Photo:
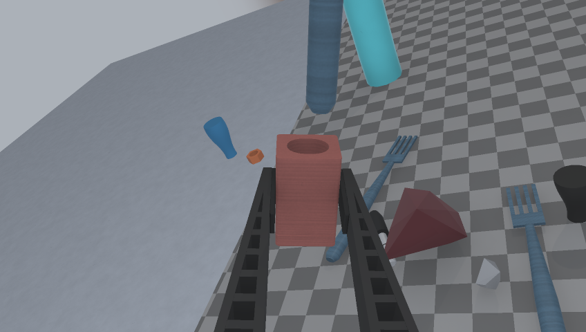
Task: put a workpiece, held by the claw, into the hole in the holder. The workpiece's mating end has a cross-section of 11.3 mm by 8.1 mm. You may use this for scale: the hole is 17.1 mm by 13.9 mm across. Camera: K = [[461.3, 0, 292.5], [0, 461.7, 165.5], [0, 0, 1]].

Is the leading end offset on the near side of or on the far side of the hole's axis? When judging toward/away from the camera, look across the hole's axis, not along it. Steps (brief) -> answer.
Leading end at [320, 111], hole at [308, 146]
Gap along the axis ≈ 17.1 mm
Pushed straight in, it lands at [318, 151]
Its miss has a component of 5.3 px to the near side
Scale that way ≈ 1.1 px/mm
Offset = 5.3 / 1.1 = 4.8 mm
So: Near side

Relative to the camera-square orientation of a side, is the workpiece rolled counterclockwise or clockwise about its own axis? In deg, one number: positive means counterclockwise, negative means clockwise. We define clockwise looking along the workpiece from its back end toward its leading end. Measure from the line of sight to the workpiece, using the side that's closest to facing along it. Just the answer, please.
-1

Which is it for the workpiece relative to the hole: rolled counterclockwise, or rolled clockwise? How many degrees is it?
6° clockwise

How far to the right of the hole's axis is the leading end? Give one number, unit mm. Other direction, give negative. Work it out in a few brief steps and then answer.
Leading end at [320, 111], hole at [308, 146]
Gap along the axis ≈ 17.1 mm
Pushed straight in, it lands at [318, 151]
Its miss has a component of 10.5 px right
Scale that way ≈ 2.51 px/mm
Offset = 10.5 / 2.51 = 4.2 mm
So: 4.2

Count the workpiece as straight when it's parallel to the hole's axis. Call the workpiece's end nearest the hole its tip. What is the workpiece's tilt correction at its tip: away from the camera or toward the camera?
The tip needs 4° toward the camera.
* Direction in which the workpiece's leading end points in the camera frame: [-0.02, 0.84, 0.54]
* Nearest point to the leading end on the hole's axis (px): [309, 106]
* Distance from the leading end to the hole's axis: 6.3 mm
